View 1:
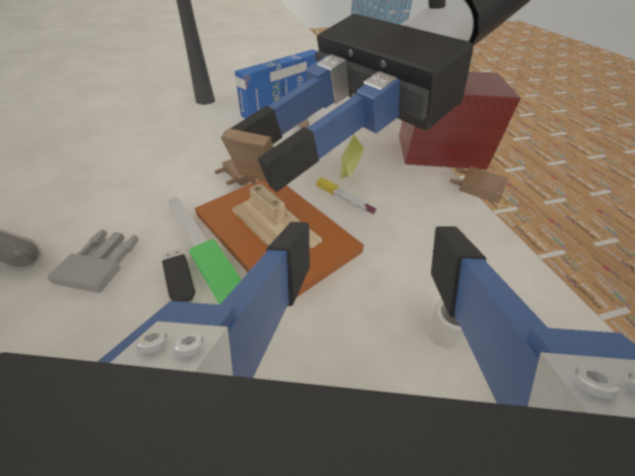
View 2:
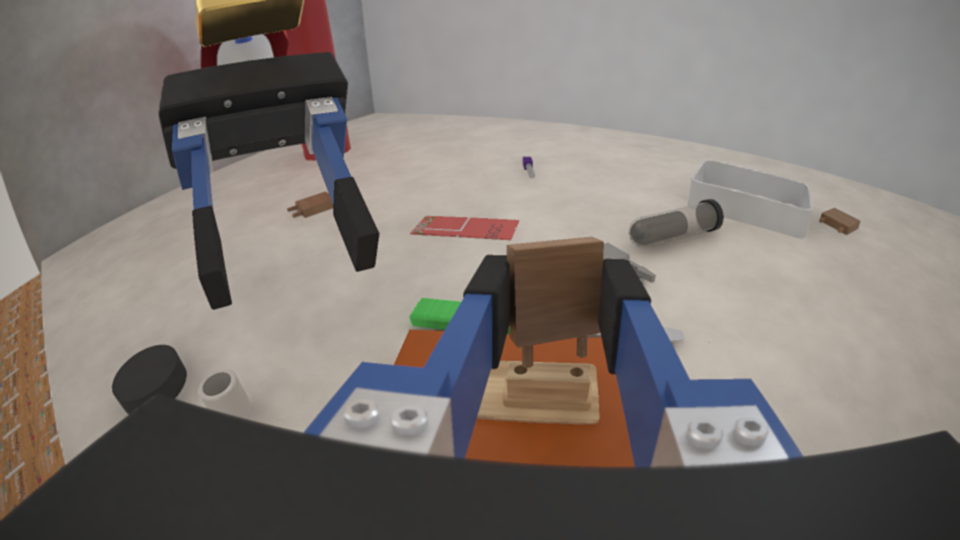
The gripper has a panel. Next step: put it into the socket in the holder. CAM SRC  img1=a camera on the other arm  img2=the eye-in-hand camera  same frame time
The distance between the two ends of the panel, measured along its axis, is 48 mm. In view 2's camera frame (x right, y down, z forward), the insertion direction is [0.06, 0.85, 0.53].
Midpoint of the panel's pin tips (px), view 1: (265, 185)
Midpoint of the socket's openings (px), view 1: (266, 195)
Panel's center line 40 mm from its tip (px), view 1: (248, 146)
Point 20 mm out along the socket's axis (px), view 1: (264, 174)
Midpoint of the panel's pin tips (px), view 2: (555, 360)
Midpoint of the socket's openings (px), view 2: (548, 371)
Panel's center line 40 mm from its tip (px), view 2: (556, 264)
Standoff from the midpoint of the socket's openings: 7.4 mm
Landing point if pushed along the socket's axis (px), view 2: (554, 373)
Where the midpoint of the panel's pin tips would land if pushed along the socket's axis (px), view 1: (266, 193)
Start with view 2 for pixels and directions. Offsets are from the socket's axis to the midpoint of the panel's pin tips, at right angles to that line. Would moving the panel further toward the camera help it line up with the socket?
No
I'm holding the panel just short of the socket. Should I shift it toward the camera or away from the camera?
I should shift it away from the camera.
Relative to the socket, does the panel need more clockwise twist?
Yes.
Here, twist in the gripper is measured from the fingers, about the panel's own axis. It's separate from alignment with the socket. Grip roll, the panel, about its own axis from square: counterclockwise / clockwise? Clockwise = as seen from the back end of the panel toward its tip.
Counterclockwise
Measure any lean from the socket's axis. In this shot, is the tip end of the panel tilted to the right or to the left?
It's tilted to the right.
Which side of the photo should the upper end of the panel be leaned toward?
The right.
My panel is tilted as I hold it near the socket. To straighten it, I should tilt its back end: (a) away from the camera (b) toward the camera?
b
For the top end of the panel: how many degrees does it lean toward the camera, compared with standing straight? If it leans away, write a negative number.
-15°
